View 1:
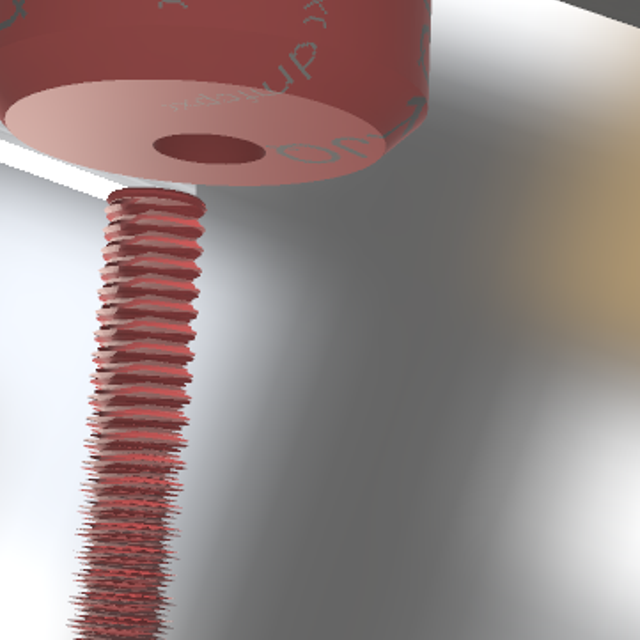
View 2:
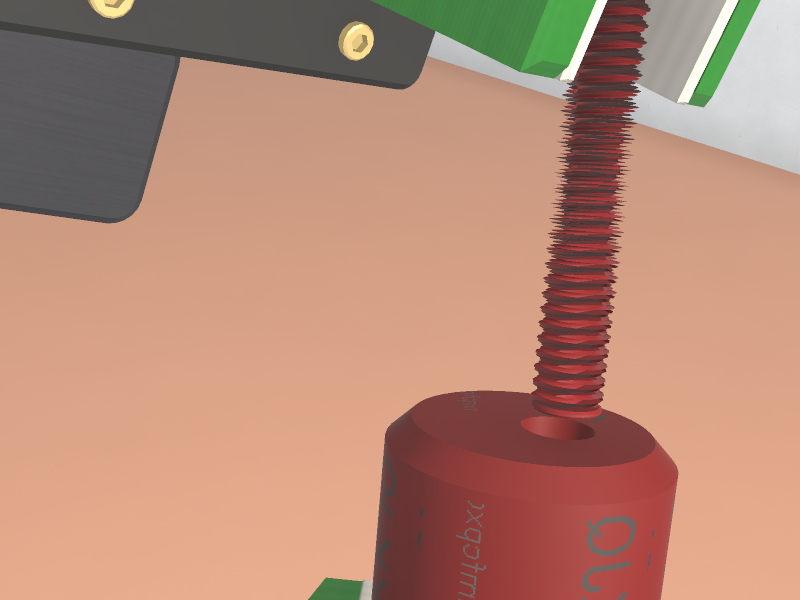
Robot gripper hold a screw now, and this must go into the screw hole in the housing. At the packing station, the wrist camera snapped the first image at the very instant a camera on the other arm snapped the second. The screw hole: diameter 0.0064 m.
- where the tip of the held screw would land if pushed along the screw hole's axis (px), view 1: [160, 154]
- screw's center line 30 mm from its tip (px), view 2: [608, 32]
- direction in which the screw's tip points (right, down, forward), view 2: [-0.08, 0.98, 0.16]

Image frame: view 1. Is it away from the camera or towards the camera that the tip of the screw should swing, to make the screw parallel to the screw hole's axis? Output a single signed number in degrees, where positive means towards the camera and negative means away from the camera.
0

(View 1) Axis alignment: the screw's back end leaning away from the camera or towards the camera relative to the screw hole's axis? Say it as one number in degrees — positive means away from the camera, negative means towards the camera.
0

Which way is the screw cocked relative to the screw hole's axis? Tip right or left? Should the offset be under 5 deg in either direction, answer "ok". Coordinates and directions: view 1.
ok

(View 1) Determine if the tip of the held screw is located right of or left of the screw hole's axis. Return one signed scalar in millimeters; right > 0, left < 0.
-2.8

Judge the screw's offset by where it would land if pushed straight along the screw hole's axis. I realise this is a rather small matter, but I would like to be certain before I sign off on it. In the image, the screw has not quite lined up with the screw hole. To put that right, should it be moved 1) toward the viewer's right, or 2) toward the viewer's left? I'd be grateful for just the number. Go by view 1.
1
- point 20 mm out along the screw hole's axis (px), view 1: [183, 506]
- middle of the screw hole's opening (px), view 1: [208, 149]
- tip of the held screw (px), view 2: [565, 409]
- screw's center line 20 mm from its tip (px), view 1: [126, 551]
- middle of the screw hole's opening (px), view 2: [558, 427]
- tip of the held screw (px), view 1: [156, 198]

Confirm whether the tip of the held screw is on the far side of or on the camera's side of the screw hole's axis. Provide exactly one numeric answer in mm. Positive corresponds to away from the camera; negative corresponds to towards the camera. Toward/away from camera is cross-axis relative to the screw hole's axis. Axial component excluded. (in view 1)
2.1

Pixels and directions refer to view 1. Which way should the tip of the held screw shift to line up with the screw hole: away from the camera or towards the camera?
towards
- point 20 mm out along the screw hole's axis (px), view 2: [584, 196]
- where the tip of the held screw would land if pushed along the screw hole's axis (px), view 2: [561, 440]
